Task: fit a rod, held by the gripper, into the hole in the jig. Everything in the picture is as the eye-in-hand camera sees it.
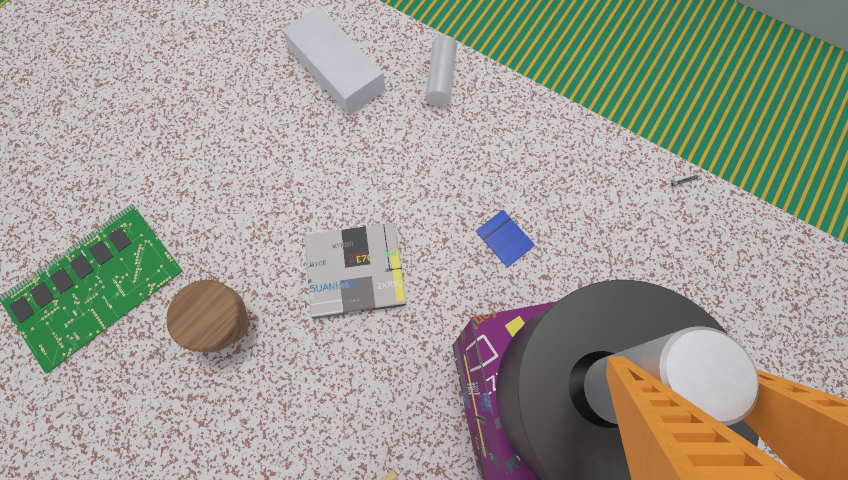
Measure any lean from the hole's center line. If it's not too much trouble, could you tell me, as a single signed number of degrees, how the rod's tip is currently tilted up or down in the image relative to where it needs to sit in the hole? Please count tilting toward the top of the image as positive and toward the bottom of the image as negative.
-3°

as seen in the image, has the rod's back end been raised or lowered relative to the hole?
it's been raised.

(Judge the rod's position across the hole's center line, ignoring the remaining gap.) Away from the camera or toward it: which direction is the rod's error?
Away from the camera.

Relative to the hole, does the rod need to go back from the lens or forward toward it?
Forward toward the lens, 1.4 mm.

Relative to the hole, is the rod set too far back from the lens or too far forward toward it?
Too far back from the lens, 1.4 mm.
